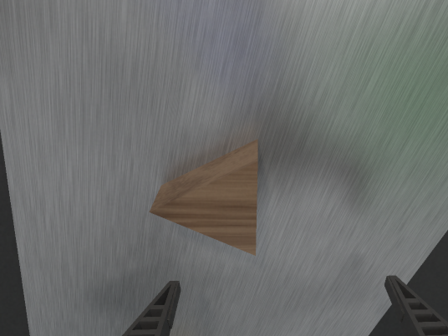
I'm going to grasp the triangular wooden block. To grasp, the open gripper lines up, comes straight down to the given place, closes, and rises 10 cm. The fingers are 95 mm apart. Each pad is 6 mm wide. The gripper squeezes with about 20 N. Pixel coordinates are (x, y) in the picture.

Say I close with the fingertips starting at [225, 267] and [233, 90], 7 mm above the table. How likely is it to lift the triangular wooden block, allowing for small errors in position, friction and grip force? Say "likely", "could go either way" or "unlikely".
could go either way
